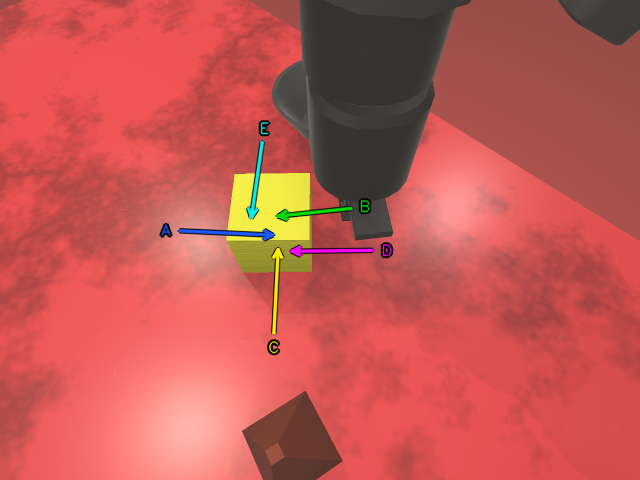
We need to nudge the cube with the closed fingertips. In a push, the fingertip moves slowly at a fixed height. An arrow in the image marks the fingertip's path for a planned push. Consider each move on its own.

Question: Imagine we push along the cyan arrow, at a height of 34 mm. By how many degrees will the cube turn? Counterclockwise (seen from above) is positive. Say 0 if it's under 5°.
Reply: 34

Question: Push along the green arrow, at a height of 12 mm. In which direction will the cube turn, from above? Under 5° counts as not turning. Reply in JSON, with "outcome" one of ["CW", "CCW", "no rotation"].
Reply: {"outcome": "CCW"}
